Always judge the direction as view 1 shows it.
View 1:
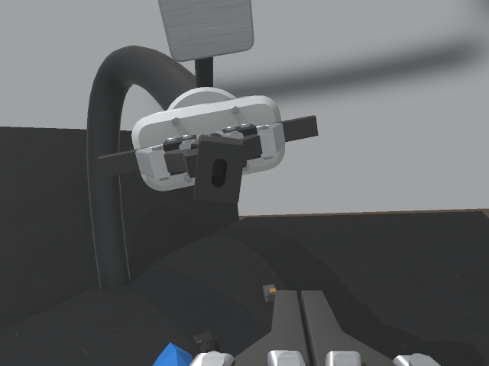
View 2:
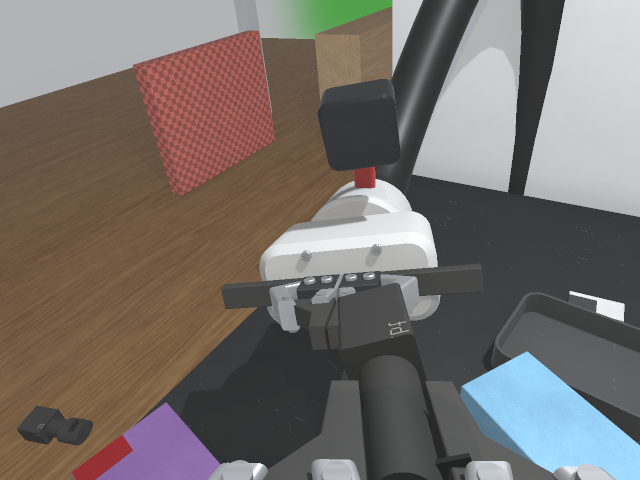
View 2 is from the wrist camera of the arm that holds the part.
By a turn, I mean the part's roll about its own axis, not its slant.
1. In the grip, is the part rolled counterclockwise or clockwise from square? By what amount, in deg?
18 deg clockwise
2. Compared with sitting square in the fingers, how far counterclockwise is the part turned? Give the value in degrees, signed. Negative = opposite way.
-18
